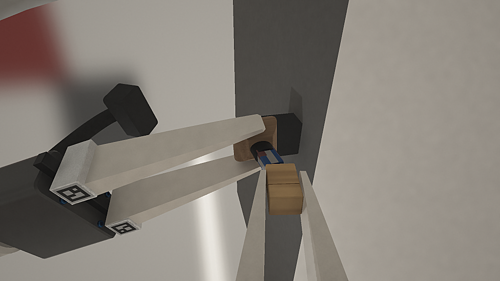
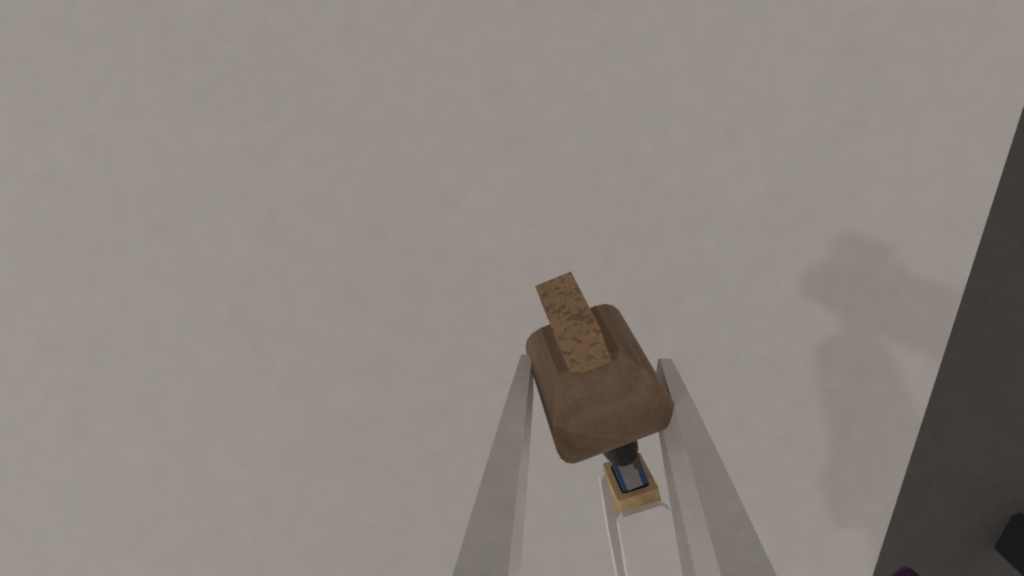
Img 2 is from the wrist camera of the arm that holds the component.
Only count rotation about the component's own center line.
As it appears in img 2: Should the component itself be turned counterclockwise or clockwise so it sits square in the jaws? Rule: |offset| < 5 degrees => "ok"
Clockwise

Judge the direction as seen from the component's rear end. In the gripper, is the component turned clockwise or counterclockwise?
Counterclockwise

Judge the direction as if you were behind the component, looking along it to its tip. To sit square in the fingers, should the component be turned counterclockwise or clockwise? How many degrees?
16.4 degrees clockwise
